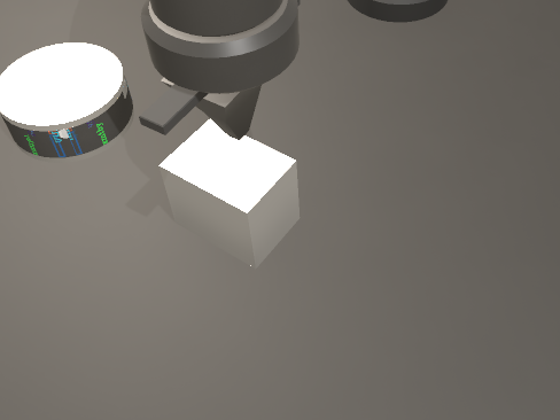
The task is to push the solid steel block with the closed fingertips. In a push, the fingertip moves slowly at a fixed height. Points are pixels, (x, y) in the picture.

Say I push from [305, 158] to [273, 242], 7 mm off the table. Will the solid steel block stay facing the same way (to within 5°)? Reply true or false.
false
